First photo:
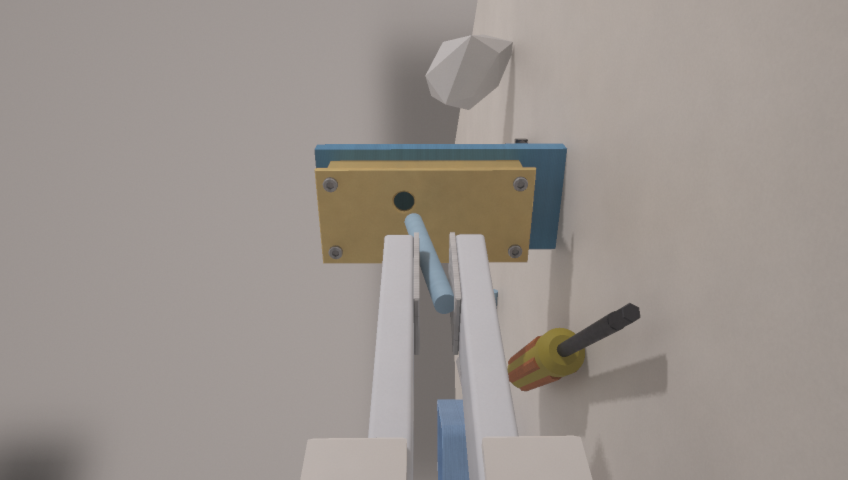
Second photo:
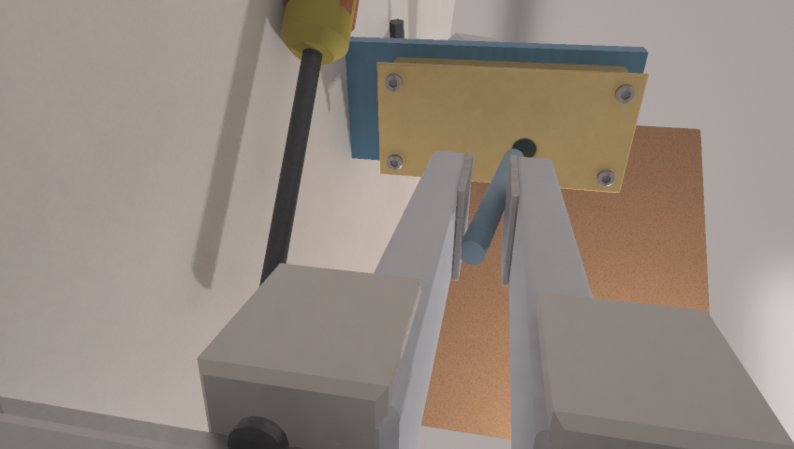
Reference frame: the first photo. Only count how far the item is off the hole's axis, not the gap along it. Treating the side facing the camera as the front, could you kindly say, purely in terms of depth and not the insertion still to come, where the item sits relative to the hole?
Behind it

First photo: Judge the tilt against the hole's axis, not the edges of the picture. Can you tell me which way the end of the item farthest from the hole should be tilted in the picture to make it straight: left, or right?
Left

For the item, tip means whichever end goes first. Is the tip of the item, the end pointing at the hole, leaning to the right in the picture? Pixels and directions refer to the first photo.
No

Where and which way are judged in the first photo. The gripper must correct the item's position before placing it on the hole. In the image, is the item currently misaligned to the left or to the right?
To the right
